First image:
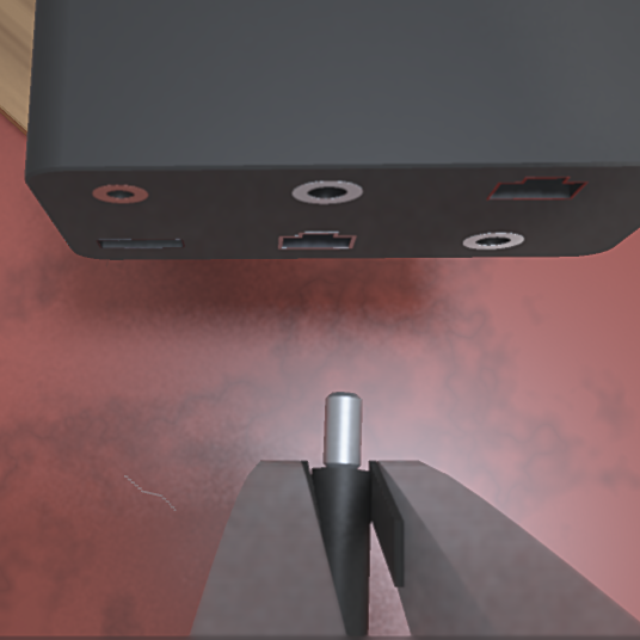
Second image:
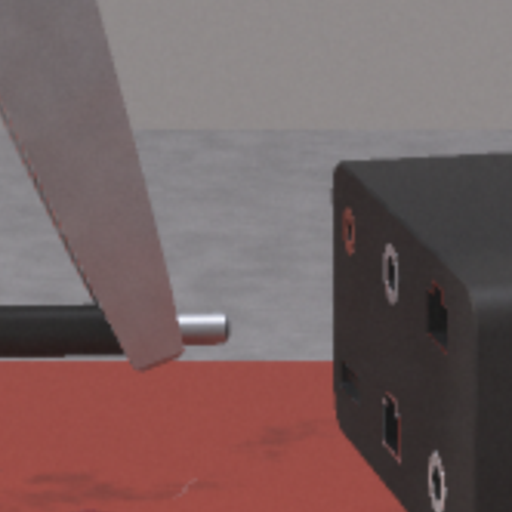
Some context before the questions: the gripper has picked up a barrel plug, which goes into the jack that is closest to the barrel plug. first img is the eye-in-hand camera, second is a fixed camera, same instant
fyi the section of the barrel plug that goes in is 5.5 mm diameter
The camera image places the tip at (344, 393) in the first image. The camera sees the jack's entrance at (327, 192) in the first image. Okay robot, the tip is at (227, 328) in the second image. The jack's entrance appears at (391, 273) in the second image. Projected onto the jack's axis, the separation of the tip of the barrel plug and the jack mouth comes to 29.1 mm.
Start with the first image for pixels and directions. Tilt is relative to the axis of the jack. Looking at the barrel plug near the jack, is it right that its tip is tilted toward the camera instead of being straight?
No
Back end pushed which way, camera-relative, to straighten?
Away from the camera.
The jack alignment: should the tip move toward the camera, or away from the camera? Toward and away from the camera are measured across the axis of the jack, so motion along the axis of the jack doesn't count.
Toward
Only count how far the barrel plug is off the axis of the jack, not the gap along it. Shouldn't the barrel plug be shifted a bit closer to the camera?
Yes
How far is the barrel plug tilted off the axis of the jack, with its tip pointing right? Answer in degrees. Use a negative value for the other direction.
+4
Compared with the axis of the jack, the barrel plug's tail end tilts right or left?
Left
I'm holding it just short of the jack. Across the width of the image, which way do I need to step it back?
To the left.
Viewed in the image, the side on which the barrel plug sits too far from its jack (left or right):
Right
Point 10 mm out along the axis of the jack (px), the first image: (329, 257)
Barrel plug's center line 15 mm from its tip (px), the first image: (340, 499)
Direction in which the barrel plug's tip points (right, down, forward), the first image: [0.07, -0.94, 0.32]
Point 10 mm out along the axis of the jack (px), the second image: (334, 277)
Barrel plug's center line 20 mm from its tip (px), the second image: (109, 330)
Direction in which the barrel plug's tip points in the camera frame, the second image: [0.97, -0.03, 0.22]
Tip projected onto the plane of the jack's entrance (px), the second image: (394, 317)
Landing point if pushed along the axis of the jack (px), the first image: (337, 206)
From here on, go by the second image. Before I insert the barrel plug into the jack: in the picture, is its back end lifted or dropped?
Lifted
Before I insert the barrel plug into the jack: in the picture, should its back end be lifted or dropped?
Dropped
